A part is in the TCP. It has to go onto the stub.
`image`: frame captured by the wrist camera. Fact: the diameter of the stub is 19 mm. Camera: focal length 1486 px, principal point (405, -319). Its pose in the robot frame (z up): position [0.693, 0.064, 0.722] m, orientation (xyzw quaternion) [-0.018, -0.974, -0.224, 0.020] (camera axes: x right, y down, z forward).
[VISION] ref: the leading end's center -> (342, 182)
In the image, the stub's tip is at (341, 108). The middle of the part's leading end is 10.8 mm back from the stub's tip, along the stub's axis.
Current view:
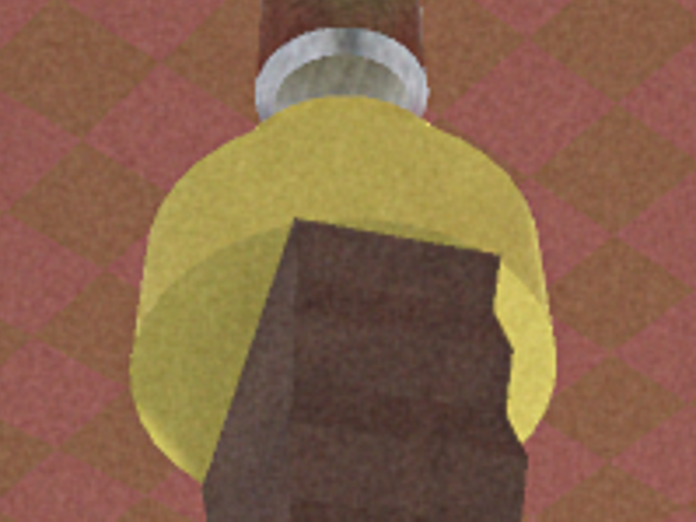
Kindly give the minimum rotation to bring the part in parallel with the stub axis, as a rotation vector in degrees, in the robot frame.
[0, 0, 0]

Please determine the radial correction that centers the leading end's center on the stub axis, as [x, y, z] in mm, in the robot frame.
[0.0, 0.0, 0.0]

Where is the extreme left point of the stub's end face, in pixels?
(273, 110)

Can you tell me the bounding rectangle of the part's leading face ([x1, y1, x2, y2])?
[229, 94, 455, 264]

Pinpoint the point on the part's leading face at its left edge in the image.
(228, 185)

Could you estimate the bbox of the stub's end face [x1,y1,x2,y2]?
[273, 54, 410, 160]

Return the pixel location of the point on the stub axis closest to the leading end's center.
(342, 182)

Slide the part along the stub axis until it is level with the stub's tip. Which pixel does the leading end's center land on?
(341, 108)
